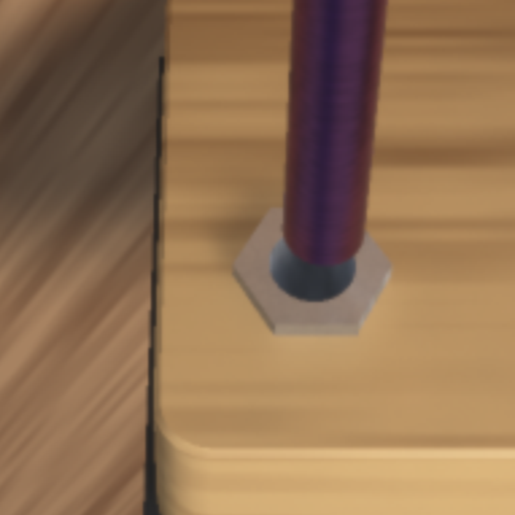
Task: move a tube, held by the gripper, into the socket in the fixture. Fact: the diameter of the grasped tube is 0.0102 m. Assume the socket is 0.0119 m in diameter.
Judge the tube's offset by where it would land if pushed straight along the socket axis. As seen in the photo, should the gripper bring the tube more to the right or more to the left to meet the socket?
It should bring it more to the left.

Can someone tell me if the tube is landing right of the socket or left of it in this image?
It's landing right of it.

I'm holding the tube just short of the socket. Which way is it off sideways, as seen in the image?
Right.

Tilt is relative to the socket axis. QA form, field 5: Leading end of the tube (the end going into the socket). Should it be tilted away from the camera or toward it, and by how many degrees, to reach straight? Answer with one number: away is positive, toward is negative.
-3°

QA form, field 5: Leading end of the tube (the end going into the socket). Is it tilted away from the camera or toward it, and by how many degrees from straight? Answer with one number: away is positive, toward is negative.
3°

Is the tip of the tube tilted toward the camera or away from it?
away

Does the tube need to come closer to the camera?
No.

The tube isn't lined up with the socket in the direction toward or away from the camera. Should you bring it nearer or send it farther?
Farther

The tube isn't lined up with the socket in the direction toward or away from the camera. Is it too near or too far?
Too near
